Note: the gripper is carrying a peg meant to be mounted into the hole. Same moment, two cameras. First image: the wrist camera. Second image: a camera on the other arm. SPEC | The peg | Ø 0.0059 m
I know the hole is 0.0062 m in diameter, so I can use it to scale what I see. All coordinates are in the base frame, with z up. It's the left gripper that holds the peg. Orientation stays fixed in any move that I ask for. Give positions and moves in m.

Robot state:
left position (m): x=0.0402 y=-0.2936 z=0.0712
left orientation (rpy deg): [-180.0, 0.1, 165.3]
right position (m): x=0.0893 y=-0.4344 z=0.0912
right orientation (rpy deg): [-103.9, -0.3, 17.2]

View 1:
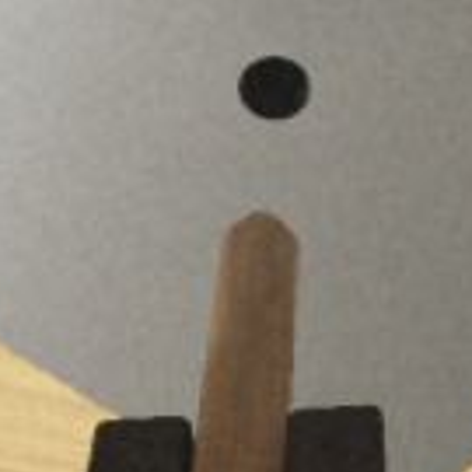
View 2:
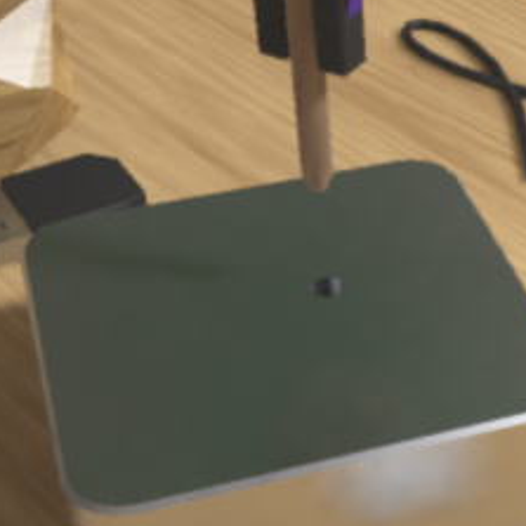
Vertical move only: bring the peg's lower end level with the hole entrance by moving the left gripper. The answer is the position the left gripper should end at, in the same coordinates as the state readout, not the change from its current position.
x=0.0402 y=-0.2936 z=0.0485
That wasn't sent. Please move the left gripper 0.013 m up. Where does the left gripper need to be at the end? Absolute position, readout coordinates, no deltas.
x=0.0402 y=-0.2936 z=0.0842
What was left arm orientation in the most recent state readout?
[-180.0, 0.1, 165.3]
